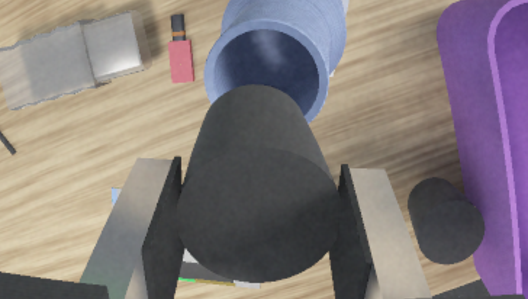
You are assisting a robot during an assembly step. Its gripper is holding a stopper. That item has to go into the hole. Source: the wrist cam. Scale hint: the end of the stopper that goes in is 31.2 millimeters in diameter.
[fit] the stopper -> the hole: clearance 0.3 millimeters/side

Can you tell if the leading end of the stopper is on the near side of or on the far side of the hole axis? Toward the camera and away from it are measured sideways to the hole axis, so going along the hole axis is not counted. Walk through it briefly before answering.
Leading end at (254, 134), hole at (265, 81)
Gap along the axis ≈ 19.1 mm
Pushed straight in, it lands at (263, 106)
Its miss has a component of 24.6 px to the far side
Scale that way ≈ 3.1 px/mm
Offset = 24.6 / 3.1 = 7.9 mm
Final answer: Far side
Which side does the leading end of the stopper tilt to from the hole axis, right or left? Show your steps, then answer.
Leading end at (254, 134)
30 mm back along its center line: (258, 195)
If it were straight, that would be at (234, 194)
The difference has a component of 22.6 px right
At about 4.69 px/mm, that's 22.6 / 4.69 = 4.8 mm
Its tail end leans asin(4.8 / 30) = 9° that way, so its leading end points left
Final answer: Left
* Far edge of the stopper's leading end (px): (239, 177)
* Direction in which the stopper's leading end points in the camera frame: [-0.07, -0.46, 0.89]
